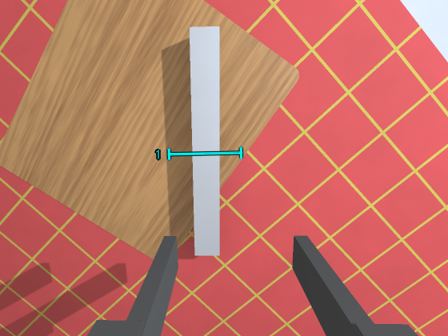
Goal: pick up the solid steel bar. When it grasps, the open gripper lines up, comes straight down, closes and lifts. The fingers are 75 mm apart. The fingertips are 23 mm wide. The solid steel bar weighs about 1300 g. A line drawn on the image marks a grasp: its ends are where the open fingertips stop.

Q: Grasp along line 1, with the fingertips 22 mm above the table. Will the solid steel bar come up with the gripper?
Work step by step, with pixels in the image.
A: Open fingertips: (169, 154) and (241, 152)
Way in: clear.
The fingers overlap it by 4 mm from their tips.
Width at the pads: 27 mm
Once gripped, the pads press on it head-on.
Weight: about 1300 g
Center of mass: (206, 150), 2 mm horizontally from the middle of where it's gripped
The pads can hold that.
Answer: Yes
